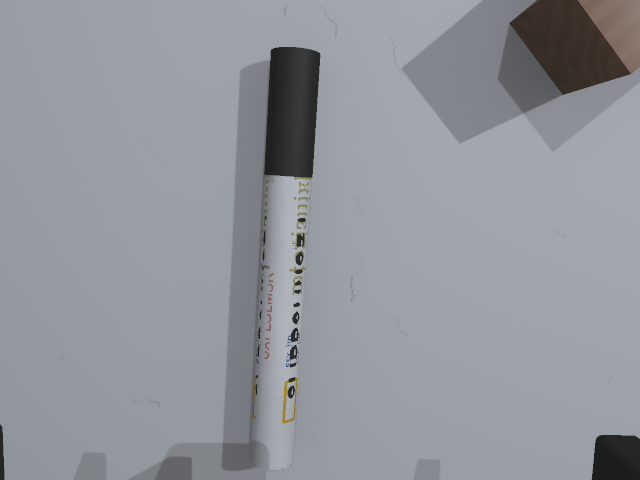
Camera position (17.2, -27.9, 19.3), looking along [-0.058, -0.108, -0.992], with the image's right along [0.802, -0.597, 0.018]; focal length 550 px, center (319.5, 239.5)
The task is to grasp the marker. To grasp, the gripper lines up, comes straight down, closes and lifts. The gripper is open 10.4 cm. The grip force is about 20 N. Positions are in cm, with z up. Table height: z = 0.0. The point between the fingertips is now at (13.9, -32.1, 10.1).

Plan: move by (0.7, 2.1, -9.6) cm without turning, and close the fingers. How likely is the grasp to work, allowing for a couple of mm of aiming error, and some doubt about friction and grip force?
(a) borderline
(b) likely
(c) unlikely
b

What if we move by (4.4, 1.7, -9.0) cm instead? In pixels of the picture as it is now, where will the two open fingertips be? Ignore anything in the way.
(224, 205) and (536, 214)

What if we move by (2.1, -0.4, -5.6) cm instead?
(184, 324) and (558, 333)

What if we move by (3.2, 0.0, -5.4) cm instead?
(207, 291) and (589, 301)

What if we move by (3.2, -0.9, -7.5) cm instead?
(235, 300) and (568, 308)
